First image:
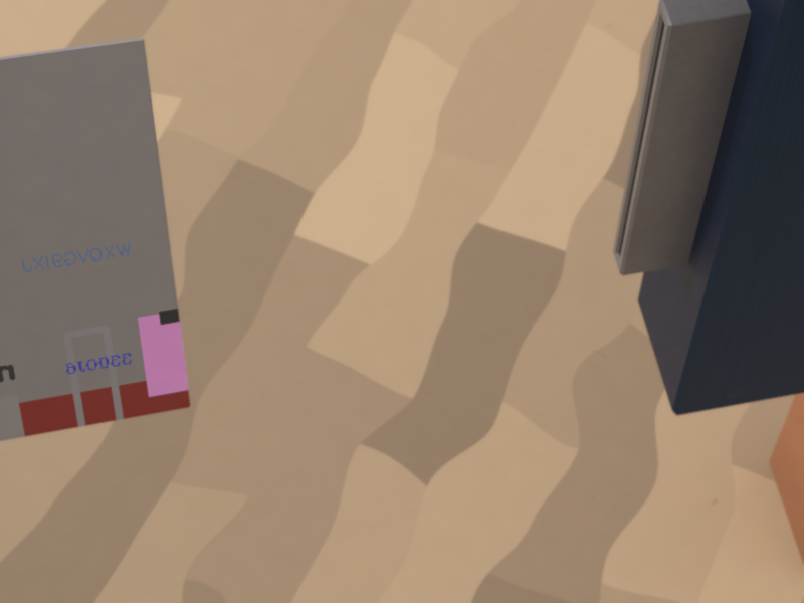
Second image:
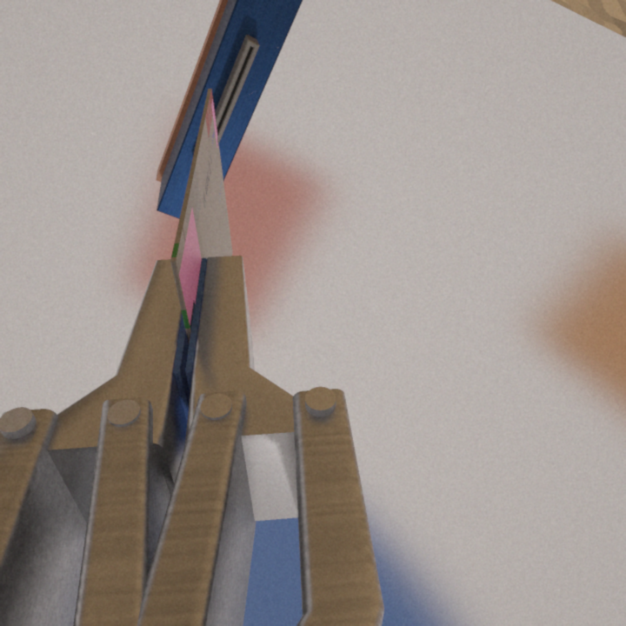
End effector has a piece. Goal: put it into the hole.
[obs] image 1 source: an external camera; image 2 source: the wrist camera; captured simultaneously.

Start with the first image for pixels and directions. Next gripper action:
Swing the piece's rear end 5° away from the camera, pivoting on its tip. Turn it 29° clockwise, as seen from its rear end. Move the piece 0.6 mm up in the image and 3.0 mm away from the camera. Then guide it straight in.

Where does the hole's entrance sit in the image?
(637, 150)

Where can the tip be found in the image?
(168, 232)

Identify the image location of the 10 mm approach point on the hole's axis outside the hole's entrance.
(565, 162)

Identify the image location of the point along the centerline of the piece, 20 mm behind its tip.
(13, 257)

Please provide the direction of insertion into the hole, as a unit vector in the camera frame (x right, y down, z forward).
[0.98, -0.17, 0.10]

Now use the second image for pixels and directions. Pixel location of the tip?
(221, 177)

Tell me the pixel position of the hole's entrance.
(224, 113)

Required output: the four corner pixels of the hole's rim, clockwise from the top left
(249, 48), (252, 50), (203, 170), (200, 169)

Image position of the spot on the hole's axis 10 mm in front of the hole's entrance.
(225, 120)

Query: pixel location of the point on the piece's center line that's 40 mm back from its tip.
(213, 247)

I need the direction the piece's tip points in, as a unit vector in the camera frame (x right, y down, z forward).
[-0.08, -0.64, 0.77]

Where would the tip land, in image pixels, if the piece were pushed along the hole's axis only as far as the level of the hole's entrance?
(217, 115)

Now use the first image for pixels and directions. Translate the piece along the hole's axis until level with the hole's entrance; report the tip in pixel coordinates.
(643, 154)

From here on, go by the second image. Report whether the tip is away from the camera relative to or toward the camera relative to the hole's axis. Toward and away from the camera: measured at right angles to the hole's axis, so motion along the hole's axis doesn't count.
Away

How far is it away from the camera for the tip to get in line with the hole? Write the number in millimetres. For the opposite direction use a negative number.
-0.9
